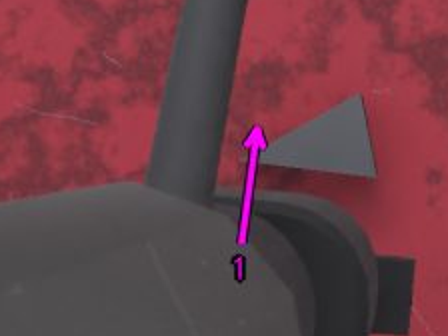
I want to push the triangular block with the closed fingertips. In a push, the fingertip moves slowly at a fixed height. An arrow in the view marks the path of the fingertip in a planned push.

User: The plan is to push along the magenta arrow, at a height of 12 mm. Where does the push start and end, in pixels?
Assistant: From (241, 242) to (257, 129)

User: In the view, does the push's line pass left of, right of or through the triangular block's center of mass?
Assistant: Left of it

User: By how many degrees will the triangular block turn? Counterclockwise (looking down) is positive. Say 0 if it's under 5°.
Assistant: -35
